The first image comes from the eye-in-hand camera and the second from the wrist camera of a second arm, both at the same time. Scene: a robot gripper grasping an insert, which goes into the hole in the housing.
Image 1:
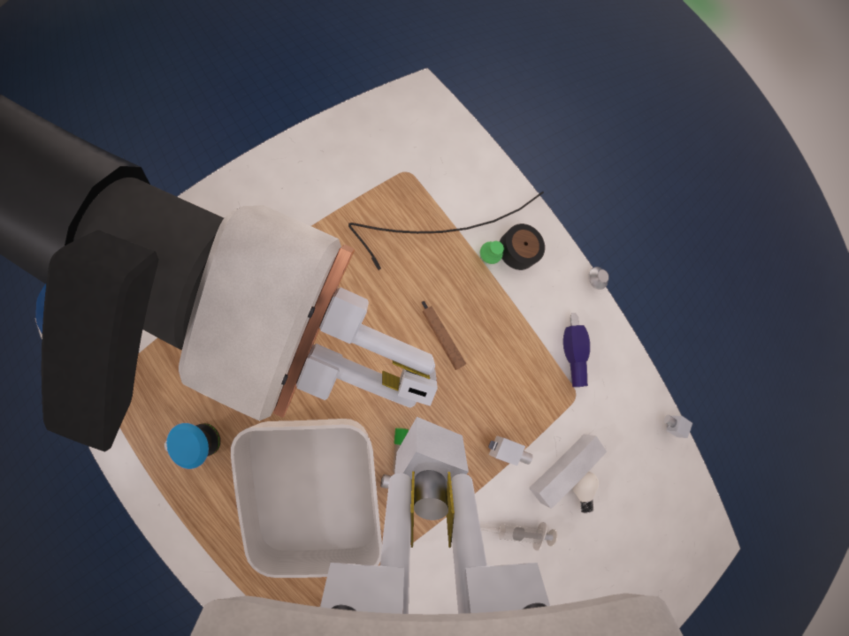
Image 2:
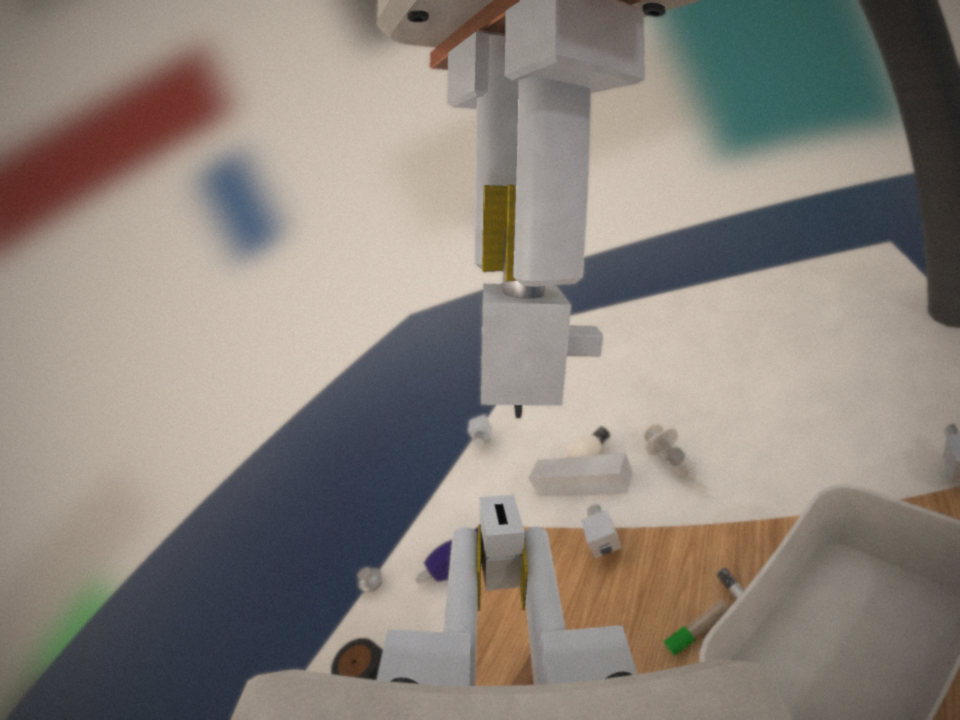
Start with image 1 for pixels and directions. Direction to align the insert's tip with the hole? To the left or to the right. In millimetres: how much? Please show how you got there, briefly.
Tip at (428, 434), hole at (417, 392)
Gap along the axis ≈ 27.1 mm
Pushed straight in, it lands at (427, 404)
Its miss has a component of 9.9 px to the right
Scale that way ≈ 2.16 px/mm
Offset = 9.9 / 2.16 = 4.6 mm
Answer: Left, 4.6 mm
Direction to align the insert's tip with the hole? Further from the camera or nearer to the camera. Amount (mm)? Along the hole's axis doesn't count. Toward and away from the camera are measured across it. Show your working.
Image 1: tip at (428, 434), hole at (417, 392)
Image 2: tip at (517, 412), hole at (501, 514)
Let g be the gap along the axis, d the offset away from image 1's camera, and s the offset to the right in image 1
s ≈ 4.6 mm
In image 1 it looks 17.3 mm out along the axis: 0.43 g + 0.9 d - 0.03 s = 17.3
In image 2 it looks 25.1 mm out along the axis: 0.75 g + 0.33 d + 0.57 s = 25.1
Solving: g = 27.2 mm, d = 6.4 mm
Answer: Nearer, 6.4 mm
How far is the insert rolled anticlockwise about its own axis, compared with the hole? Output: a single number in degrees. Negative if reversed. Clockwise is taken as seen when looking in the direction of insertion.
-7
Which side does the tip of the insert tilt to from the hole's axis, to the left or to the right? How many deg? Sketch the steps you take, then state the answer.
Tip at (428, 434)
30 mm back along its center line: (430, 480)
If it were straight, that would be at (431, 480)
The difference has a component of 0.7 px to the left
At about 2.97 px/mm, that's 0.7 / 2.97 = 0.2 mm
Its back end leans asin(0.2 / 30) = 0° that way
Answer: 0°
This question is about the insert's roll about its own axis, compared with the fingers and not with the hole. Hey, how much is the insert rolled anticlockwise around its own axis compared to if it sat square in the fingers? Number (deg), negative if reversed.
-25
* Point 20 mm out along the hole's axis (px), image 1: (417, 413)
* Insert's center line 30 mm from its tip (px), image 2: (523, 294)
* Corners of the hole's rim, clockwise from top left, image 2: (494, 504), (503, 503), (508, 524), (498, 525)
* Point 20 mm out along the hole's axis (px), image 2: (503, 451)
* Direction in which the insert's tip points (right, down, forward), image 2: [-0.02, 0.93, 0.37]
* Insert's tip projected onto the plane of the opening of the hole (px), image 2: (512, 497)
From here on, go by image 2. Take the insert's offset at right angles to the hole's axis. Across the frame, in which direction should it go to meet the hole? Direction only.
left
